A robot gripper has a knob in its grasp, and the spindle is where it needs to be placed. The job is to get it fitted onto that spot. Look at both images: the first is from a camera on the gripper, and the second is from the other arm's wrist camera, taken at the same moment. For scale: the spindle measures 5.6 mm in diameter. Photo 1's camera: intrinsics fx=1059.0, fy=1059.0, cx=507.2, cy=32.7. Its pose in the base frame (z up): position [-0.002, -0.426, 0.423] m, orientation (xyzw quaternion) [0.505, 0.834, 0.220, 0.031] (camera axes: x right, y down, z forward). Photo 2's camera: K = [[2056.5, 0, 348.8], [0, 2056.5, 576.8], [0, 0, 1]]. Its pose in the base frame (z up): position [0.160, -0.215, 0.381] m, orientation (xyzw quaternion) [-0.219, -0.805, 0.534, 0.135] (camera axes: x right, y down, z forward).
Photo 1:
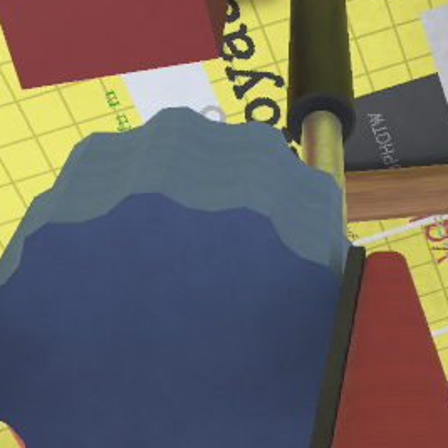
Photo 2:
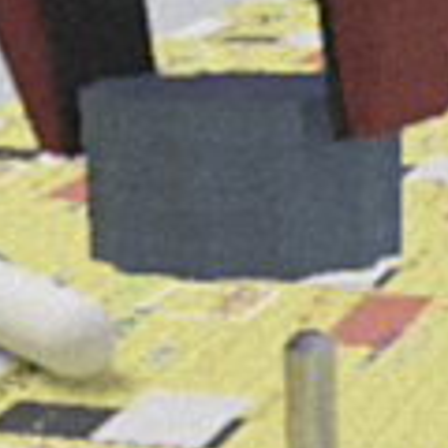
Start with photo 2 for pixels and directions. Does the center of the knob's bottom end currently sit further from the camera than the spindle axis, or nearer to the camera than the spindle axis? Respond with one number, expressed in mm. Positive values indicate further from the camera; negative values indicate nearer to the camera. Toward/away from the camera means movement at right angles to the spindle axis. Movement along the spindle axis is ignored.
+14.2

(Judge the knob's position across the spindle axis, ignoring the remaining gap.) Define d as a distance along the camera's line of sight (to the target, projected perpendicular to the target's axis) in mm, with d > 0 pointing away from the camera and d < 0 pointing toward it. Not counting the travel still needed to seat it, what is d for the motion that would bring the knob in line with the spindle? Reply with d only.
-14.2

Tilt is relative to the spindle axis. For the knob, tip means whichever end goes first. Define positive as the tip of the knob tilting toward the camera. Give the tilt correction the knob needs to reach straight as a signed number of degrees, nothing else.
-4
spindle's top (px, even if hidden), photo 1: [325, 279]
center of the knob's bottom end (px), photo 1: [194, 253]
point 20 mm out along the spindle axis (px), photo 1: [328, 405]
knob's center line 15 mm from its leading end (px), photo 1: [172, 341]
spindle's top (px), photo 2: [309, 332]
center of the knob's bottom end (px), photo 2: [246, 252]
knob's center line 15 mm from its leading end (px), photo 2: [242, 109]
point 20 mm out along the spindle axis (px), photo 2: [304, 134]
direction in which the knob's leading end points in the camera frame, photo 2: [0.01, 0.94, 0.33]
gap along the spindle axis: 4.8 mm
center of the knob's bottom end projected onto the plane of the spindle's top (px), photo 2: [247, 296]
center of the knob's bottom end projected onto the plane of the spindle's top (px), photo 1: [198, 227]
